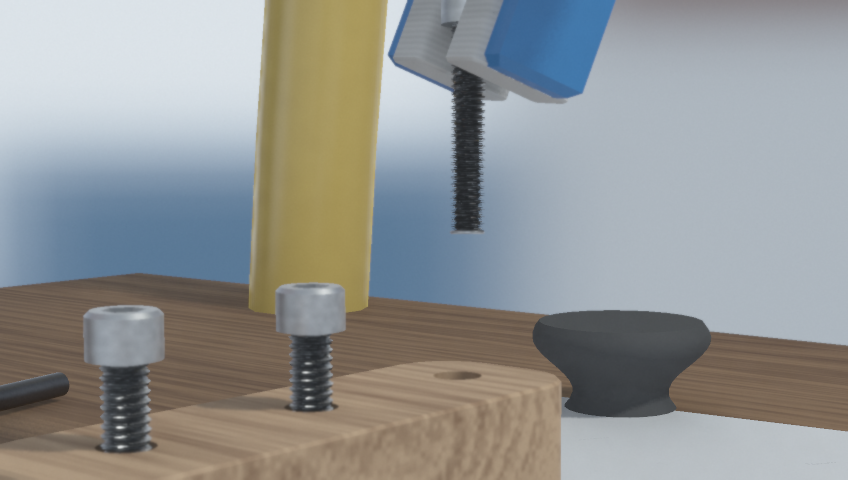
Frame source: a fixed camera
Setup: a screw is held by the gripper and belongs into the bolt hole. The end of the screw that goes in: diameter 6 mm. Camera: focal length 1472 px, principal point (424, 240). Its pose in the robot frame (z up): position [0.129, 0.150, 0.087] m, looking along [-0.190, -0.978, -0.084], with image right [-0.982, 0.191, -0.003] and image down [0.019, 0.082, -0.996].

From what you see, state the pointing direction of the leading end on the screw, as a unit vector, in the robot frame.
[0.02, 0.08, -1.00]

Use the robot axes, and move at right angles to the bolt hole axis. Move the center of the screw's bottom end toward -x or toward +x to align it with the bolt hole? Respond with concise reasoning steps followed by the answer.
Move to the right ≈ -1.6 mm, along [-0.98, 0.22, 0.00]
Move away from the viewer ≈ -25.2 mm, along [-0.22, -0.98, 0.00]
x: -1.6 × -0.98 + -25.2 × -0.22 = 7.1 mm
Answer: +x

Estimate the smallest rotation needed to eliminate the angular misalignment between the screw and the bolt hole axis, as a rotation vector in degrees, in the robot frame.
[-4, 1, 0]

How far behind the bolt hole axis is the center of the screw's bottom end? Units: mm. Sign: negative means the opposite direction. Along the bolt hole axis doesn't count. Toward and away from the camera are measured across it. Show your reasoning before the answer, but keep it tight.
Leading end at (467, 234), bolt hole at (457, 375)
Gap along the axis ≈ 19.3 mm
Pushed straight in, it lands at (467, 349)
Its miss has a component of 26.4 px away from the viewer
Scale that way ≈ 1.05 px/mm
Offset = 26.4 / 1.05 = 25.1 mm
Answer: +25.1

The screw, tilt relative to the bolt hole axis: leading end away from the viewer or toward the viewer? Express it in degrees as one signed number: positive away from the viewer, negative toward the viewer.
-5
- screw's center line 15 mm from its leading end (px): (467, 143)
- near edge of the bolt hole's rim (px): (457, 379)
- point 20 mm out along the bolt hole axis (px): (457, 243)
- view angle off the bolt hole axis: 80°
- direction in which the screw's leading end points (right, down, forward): [-0.01, 1.00, 0.00]
